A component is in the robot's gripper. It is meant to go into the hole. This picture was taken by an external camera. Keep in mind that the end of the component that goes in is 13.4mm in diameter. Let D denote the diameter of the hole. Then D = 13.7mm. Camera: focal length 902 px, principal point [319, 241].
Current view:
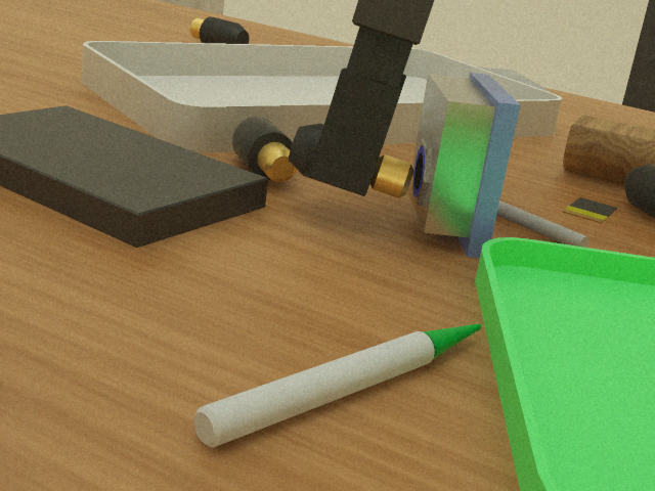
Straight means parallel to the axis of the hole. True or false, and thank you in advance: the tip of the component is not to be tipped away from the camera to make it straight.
False

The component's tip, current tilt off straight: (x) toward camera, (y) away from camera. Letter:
x

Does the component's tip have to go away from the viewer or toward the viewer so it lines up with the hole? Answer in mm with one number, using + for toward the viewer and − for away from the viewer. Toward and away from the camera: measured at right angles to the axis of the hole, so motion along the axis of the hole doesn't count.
+1.6

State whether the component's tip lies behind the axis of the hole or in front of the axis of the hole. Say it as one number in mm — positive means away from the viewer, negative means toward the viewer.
+1.6

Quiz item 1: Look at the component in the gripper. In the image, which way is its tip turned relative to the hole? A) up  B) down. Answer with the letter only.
B

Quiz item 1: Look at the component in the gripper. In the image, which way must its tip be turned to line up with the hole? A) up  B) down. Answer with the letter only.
A

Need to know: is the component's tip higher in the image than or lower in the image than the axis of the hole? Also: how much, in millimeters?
Lower, 4.3 mm

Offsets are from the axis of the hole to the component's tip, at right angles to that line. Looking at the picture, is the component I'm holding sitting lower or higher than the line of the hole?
lower

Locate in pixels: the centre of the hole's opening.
[418, 171]

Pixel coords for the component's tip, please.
[409, 182]

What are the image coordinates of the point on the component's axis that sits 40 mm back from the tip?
[305, 147]

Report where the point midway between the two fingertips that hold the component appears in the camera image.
[341, 175]

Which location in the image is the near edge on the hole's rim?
[422, 171]

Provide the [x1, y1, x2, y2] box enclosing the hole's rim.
[414, 152, 422, 190]

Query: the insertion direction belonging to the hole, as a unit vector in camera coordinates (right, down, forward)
[0.99, 0.11, 0.08]

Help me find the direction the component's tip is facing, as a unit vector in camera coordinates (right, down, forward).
[0.95, 0.32, -0.03]

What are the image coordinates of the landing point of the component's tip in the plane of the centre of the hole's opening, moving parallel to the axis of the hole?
[416, 183]

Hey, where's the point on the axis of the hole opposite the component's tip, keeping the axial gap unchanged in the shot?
[412, 170]

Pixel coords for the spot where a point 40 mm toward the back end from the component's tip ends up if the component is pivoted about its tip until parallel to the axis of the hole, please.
[300, 170]
